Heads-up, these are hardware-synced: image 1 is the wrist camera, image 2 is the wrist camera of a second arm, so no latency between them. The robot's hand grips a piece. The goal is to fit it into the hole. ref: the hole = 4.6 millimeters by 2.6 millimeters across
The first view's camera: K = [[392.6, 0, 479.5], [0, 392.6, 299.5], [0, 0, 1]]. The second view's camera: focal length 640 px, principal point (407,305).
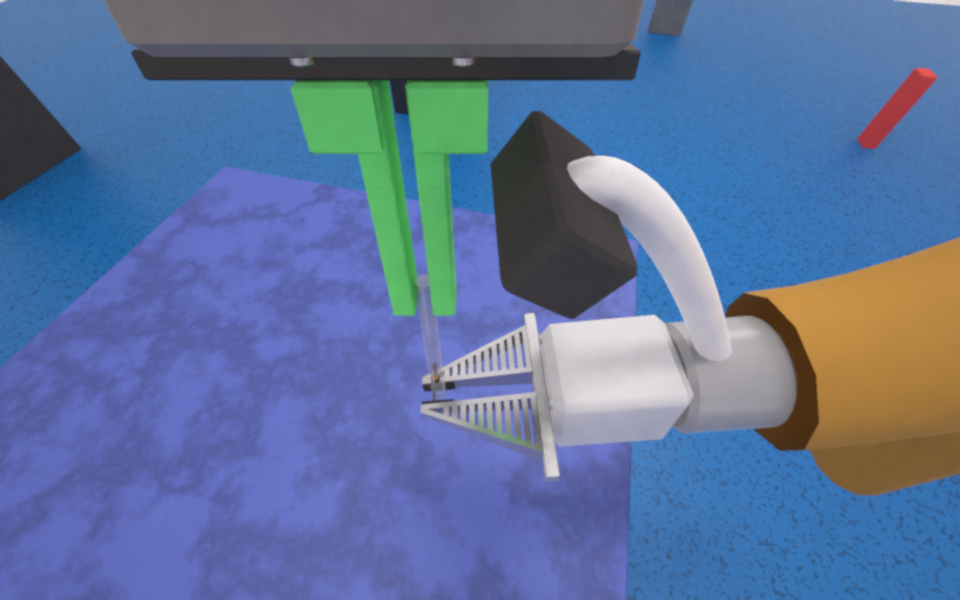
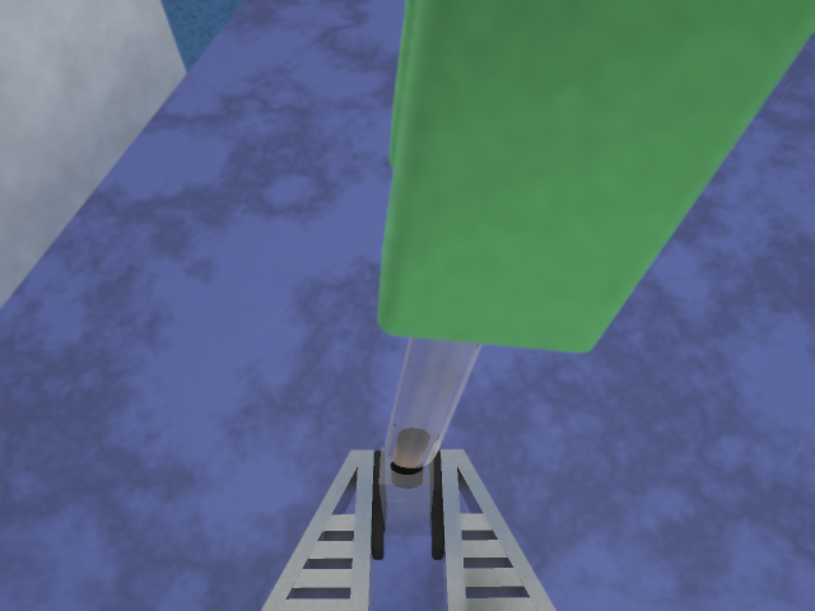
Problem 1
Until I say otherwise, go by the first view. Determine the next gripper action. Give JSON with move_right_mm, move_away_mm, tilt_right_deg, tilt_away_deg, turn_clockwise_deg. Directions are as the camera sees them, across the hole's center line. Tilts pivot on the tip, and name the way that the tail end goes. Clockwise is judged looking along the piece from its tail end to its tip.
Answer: {"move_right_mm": 0.1, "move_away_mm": 0.0, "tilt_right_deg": -1, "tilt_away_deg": -7, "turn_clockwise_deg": 0}
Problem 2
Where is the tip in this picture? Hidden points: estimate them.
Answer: (436,377)
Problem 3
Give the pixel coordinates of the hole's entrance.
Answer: (436,378)
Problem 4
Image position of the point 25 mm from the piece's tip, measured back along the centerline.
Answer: (431,343)
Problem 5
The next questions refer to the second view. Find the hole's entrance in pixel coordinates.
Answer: (406,465)
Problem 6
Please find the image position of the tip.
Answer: (406,460)
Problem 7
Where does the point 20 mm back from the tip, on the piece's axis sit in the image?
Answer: (427,395)
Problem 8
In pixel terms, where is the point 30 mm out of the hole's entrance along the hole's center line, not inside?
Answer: (404,359)
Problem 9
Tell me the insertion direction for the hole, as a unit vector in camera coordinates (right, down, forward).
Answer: [0.01, 0.56, 0.83]
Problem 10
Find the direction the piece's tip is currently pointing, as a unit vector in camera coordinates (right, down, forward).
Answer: [-0.12, 0.56, 0.82]
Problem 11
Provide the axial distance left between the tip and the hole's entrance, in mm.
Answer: 2
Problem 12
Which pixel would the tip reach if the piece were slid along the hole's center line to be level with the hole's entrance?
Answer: (406,464)
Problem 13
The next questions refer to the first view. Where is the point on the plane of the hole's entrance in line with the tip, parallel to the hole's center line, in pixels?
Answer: (436,378)
